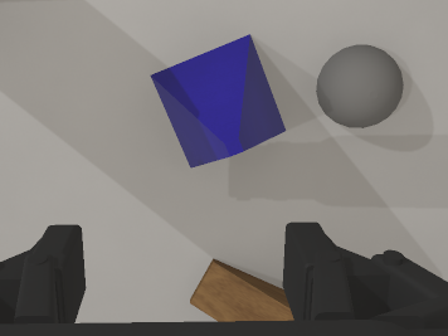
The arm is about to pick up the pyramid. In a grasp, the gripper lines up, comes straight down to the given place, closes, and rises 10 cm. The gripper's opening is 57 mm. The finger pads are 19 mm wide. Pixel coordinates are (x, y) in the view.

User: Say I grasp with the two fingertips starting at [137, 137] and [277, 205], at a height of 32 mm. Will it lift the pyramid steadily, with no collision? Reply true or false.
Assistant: false
